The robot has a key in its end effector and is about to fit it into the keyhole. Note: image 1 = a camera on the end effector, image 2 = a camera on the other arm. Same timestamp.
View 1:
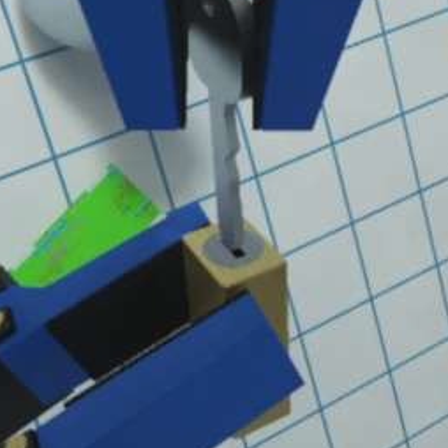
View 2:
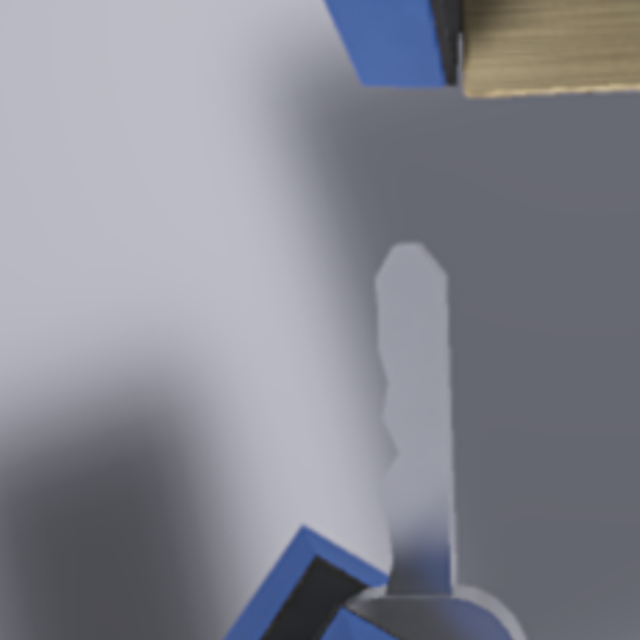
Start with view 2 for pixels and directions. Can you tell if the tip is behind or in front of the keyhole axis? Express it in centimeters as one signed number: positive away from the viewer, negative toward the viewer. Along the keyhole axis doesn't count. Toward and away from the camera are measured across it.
-0.46

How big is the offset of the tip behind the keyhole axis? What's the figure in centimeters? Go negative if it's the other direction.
-0.46

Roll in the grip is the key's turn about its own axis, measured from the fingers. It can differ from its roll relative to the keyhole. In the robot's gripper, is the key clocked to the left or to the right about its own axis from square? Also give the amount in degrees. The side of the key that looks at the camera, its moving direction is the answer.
28 degrees left
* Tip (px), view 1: (232, 246)
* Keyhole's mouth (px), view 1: (233, 247)
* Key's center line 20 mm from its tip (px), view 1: (226, 150)
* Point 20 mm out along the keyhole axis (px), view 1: (228, 165)
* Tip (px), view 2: (407, 244)
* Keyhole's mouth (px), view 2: (573, 92)
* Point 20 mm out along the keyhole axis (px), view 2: (582, 296)
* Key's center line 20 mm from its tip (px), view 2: (413, 463)
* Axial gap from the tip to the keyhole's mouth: 1.36 cm
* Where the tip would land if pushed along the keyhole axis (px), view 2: (402, 99)
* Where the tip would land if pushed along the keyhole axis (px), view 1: (236, 304)
